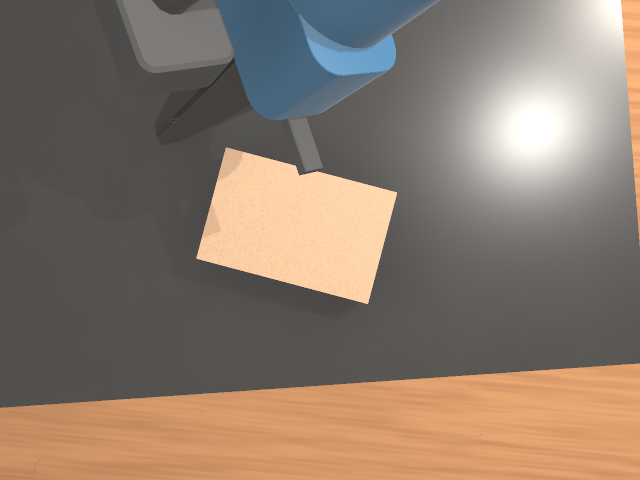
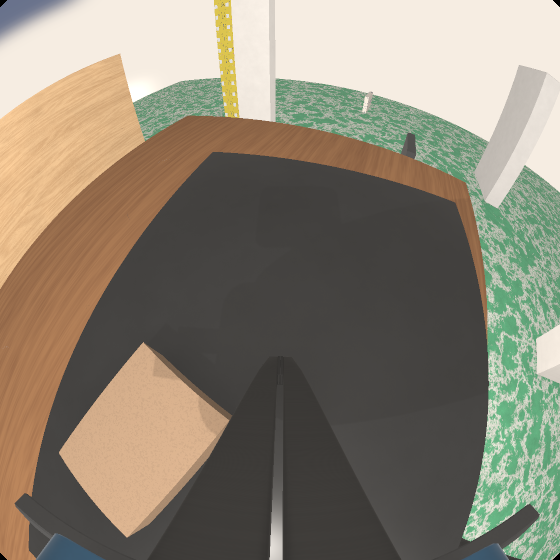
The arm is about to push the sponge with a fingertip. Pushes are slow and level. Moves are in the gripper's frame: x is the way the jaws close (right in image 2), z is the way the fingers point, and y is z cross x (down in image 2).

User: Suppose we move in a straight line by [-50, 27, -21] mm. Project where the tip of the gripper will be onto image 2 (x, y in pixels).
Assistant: [191, 410]

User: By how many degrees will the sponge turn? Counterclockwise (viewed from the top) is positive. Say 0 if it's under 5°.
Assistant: 0

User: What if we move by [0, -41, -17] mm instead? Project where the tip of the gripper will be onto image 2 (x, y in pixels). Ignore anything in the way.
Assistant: [281, 296]

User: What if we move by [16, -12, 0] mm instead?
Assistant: [309, 342]

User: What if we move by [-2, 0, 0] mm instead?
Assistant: [277, 360]

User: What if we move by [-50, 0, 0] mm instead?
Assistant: [198, 355]
